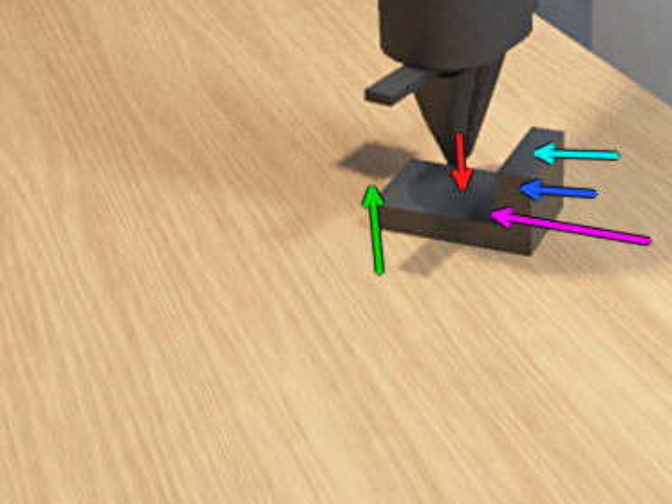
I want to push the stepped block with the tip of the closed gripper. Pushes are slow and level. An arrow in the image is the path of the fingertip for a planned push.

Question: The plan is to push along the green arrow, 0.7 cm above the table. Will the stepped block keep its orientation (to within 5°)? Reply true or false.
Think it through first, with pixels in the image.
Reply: The push goes from (379, 271) to (371, 189).
In the image, it goes mostly up.
The center of mass is at (486, 197). Projected to the push's height, it's at (486, 206).
The push's line passes left of the center of mass.
Pushing up, left of the center of mass, turns it clockwise.
Answer: false
